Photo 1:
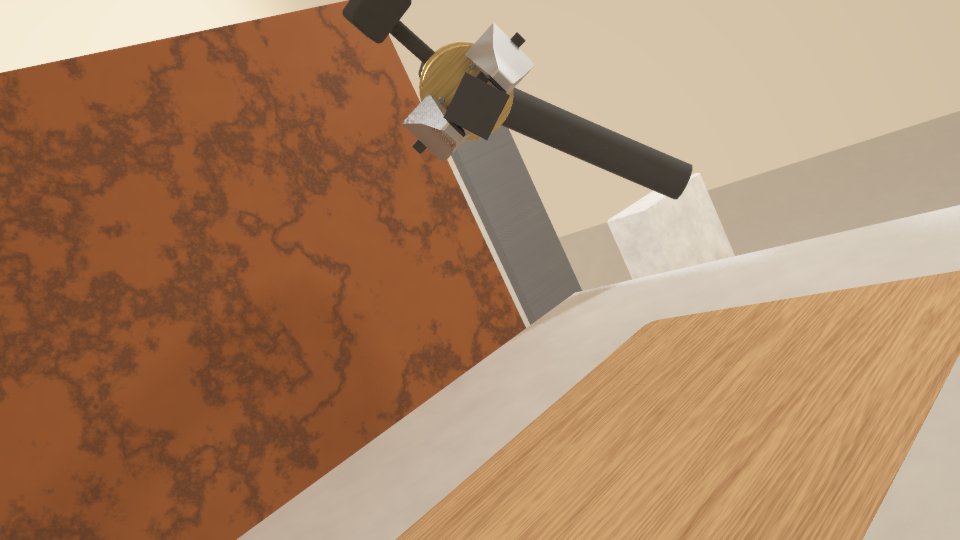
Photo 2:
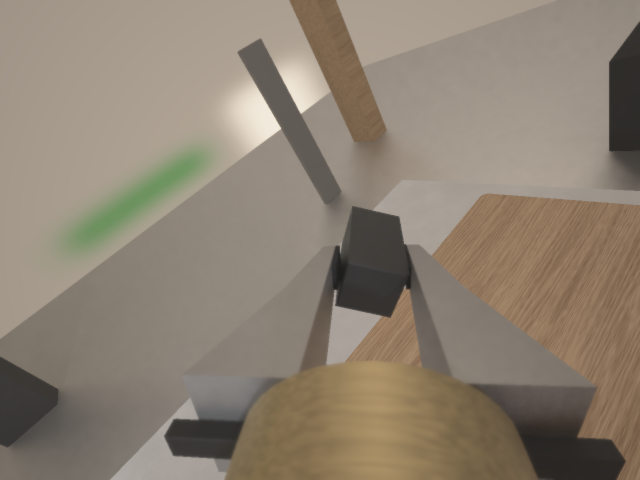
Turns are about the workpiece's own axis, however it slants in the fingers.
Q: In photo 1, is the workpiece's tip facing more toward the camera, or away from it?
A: Toward
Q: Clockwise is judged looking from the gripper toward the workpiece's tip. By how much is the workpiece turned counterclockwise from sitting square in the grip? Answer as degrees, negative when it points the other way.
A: -17
